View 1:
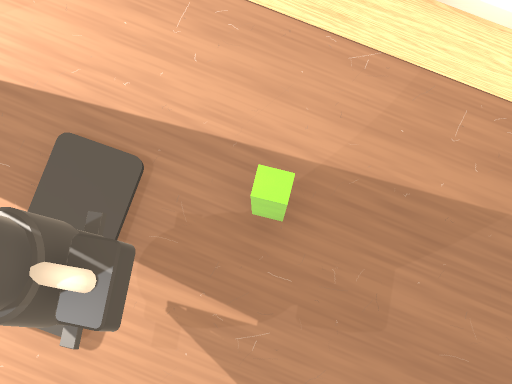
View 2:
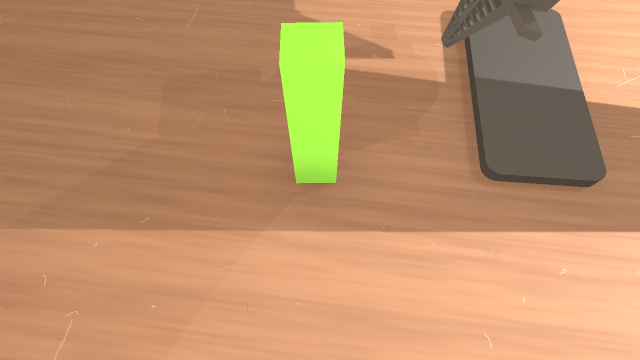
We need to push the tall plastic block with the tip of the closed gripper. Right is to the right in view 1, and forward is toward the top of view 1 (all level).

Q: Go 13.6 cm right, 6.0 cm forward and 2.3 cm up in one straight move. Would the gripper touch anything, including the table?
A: Yes.
